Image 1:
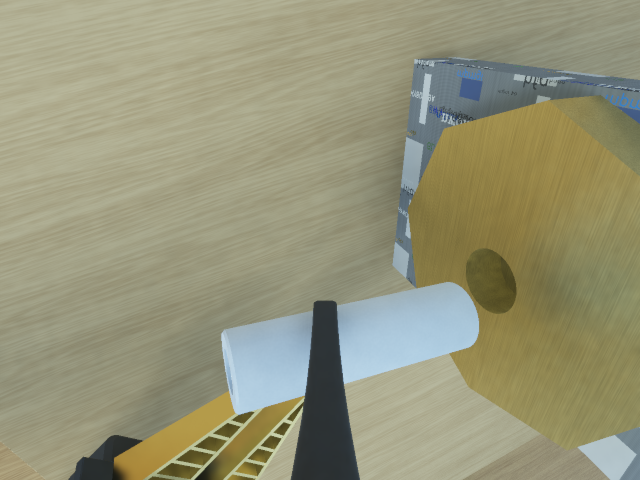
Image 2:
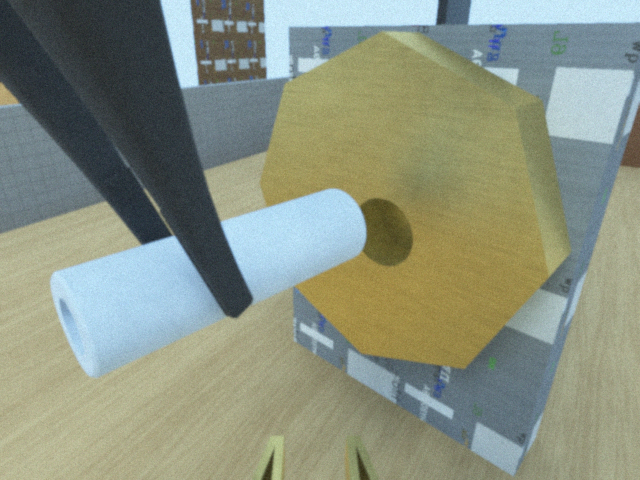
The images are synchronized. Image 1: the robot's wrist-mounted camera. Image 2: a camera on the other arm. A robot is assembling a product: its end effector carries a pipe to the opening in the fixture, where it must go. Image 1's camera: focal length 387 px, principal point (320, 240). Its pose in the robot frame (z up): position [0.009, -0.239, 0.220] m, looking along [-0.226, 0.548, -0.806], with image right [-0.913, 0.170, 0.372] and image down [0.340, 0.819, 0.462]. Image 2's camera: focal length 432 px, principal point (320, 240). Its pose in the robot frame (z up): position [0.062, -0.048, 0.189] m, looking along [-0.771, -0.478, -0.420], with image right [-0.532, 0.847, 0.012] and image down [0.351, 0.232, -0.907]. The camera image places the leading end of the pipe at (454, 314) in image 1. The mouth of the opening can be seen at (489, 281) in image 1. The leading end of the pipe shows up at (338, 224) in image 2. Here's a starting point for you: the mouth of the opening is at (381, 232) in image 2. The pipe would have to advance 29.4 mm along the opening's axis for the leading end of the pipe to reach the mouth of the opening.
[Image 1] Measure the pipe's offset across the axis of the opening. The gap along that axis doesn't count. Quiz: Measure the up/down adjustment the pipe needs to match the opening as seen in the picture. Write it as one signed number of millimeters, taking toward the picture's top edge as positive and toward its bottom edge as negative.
+9.4 mm
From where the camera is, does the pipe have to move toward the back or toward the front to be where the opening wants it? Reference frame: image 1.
back
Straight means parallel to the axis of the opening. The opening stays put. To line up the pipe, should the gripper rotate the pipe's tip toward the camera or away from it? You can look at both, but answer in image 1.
Rotate the tip 2.4° toward the camera.
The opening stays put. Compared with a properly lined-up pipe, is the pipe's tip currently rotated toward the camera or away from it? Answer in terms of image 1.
The tip is rotated 2.4° away from the camera.
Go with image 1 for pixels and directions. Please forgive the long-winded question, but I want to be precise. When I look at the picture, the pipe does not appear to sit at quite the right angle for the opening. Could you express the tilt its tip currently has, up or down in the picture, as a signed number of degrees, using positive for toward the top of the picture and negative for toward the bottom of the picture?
-2.4°
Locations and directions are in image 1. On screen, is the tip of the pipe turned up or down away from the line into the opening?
down
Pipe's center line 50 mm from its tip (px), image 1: (342, 343)
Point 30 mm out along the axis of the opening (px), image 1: (434, 296)
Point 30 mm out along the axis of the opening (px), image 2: (335, 256)
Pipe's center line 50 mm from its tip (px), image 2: (220, 269)
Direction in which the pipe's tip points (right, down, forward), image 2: [0.72, -0.29, 0.64]
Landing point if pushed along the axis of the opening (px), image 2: (384, 204)
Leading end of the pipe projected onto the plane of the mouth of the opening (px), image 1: (510, 297)
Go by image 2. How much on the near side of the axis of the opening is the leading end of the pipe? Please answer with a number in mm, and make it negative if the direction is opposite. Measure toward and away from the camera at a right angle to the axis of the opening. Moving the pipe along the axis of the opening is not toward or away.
7.6
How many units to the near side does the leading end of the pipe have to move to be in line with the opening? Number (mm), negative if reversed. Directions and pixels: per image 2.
-7.6
